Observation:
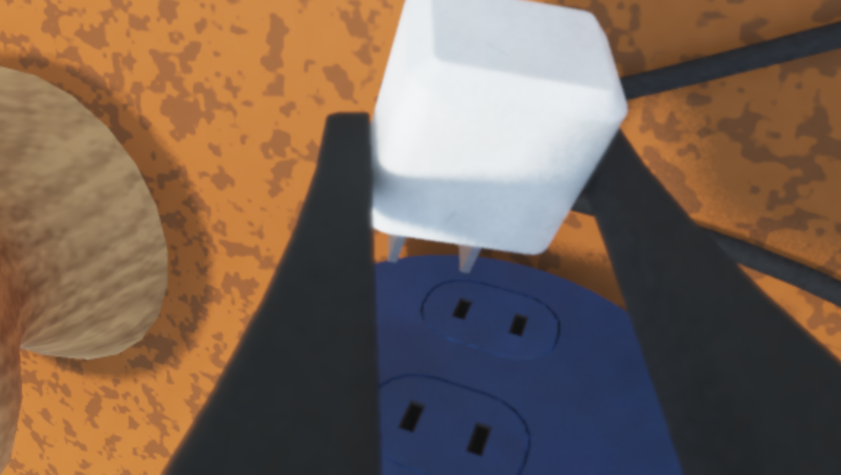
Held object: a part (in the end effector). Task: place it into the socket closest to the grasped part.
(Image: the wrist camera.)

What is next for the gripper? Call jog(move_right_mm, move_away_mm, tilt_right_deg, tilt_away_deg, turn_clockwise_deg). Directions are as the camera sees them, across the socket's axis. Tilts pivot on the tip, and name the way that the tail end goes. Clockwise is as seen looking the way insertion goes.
jog(7.1, -5.7, -11, 20, 22)

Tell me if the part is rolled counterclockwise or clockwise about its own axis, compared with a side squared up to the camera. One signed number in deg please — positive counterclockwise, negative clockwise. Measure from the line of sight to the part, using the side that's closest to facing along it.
19
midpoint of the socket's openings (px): [445, 427]
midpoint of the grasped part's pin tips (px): [427, 253]
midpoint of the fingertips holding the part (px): [467, 123]
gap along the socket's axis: 32.4 mm
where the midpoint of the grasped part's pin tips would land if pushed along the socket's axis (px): [409, 398]
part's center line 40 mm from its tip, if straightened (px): [454, 31]
